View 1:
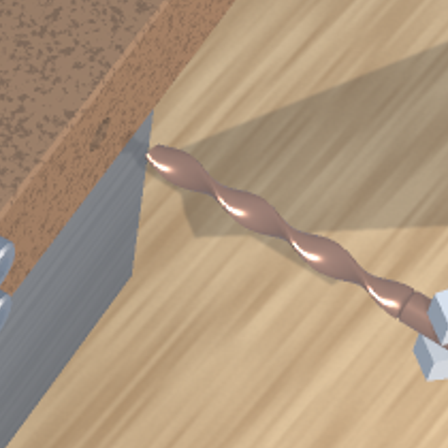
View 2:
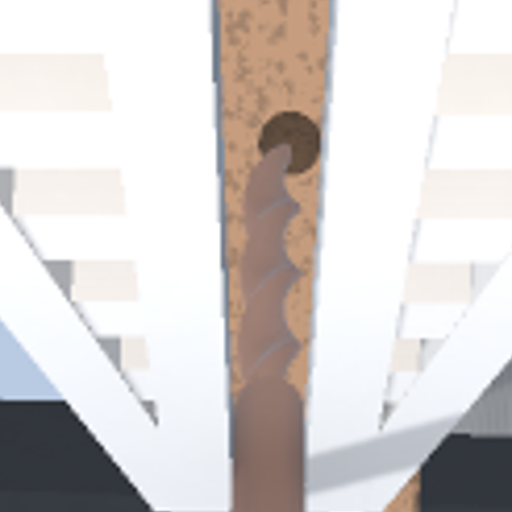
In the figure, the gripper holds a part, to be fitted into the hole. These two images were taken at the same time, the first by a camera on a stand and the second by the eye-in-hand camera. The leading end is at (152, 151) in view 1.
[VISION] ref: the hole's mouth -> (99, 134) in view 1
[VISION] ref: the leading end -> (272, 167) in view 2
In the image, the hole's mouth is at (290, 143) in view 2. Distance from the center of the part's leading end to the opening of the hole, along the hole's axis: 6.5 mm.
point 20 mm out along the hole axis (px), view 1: (254, 215)
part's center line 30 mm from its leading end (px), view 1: (383, 290)
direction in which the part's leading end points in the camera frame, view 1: [-0.80, -0.51, 0.31]
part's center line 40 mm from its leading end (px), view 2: (268, 472)
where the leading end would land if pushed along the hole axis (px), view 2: (277, 134)
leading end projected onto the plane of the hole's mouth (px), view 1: (103, 126)
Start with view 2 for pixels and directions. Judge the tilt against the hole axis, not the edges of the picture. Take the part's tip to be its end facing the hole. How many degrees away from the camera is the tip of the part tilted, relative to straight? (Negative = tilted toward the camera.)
-1.7°
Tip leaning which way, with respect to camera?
Toward the camera.
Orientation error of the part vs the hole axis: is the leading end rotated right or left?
left
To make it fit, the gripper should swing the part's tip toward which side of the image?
Right
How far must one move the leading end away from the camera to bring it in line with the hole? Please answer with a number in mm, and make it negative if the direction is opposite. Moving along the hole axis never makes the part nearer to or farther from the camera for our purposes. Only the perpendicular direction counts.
1
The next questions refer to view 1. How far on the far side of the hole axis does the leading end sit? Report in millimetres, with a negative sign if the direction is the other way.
0
